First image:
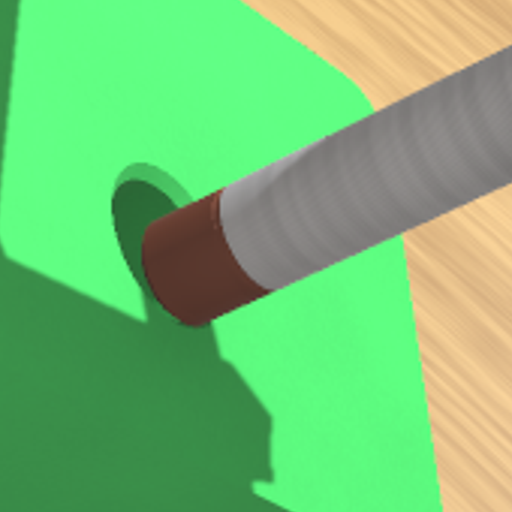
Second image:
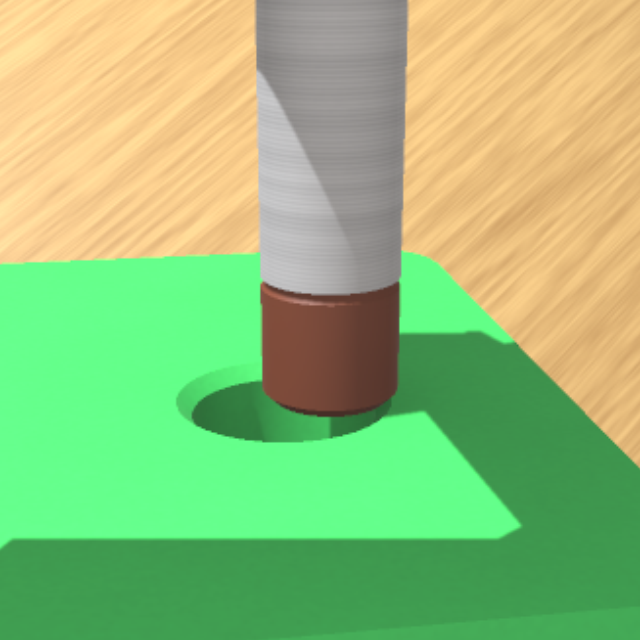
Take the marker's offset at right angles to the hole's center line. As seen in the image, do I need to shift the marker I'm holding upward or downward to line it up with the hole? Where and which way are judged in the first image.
upward
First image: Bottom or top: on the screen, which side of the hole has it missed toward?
bottom
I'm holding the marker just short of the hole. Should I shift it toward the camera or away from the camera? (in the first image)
I should shift it away from the camera.
